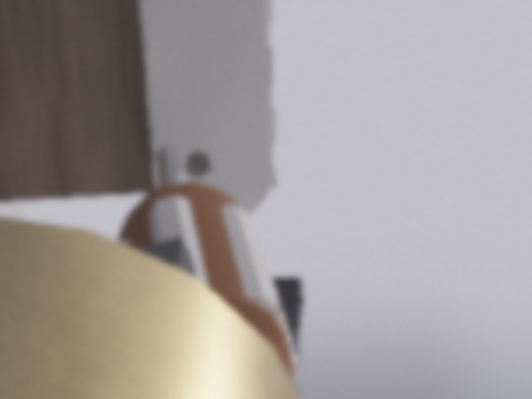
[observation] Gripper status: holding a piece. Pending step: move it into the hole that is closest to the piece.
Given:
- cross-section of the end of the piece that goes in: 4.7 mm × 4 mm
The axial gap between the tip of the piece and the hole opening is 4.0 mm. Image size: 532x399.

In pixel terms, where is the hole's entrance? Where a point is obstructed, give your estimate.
[197, 164]
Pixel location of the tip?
[166, 155]
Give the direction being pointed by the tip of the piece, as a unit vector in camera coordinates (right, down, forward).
[-0.08, -0.53, 0.84]
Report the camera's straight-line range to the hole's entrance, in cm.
24.6 cm
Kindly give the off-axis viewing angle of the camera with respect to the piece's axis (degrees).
22°
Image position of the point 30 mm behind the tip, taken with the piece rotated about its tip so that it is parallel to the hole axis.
[163, 225]
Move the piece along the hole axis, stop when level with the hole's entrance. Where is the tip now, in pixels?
[167, 147]
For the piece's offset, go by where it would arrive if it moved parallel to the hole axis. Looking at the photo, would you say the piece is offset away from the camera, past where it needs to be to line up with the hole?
No
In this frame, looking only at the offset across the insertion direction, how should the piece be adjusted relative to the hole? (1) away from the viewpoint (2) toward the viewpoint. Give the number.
1
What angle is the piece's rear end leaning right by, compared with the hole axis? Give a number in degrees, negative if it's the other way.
6
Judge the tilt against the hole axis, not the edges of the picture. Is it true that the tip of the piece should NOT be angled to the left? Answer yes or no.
yes
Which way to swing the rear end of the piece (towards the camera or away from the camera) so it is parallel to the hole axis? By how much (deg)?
0°
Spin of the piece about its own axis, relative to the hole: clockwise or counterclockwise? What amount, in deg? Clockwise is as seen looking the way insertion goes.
Hard to tell from this view: probably between 22° clockwise and 13° counterclockwise. I'd look again from closer, or from another side.
